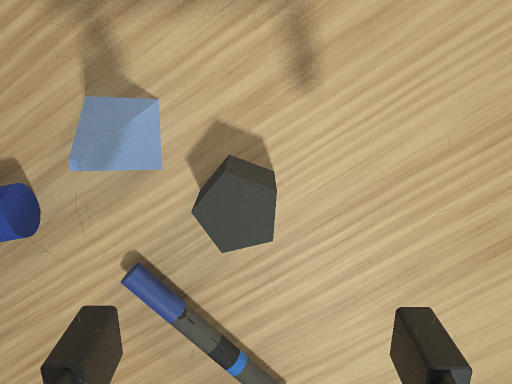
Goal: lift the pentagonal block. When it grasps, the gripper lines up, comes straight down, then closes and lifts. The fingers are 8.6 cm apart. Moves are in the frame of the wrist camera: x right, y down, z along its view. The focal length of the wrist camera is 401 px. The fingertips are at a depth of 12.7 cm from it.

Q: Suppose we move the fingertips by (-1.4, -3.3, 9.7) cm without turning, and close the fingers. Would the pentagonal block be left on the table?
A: No.

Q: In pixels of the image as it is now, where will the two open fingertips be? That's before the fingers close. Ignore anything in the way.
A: (153, 211) and (307, 212)

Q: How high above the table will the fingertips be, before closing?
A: 1.8 cm

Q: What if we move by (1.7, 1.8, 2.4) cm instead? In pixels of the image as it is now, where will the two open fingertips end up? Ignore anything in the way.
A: (187, 356) and (415, 358)

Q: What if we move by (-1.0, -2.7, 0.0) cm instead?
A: (88, 246) and (359, 247)
